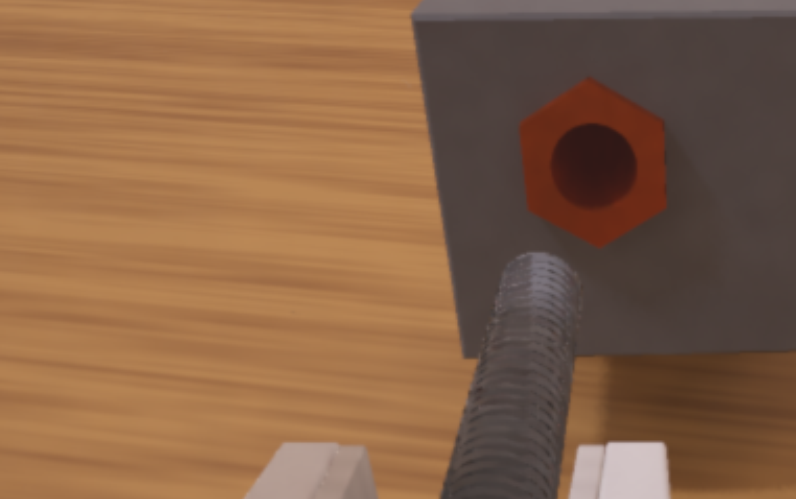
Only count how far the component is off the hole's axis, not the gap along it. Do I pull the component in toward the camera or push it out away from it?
Pull it in toward the camera, 11.3 mm.

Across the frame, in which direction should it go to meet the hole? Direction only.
right

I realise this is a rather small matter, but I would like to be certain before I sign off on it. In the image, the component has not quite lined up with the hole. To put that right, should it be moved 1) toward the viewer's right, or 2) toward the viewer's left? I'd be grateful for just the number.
1
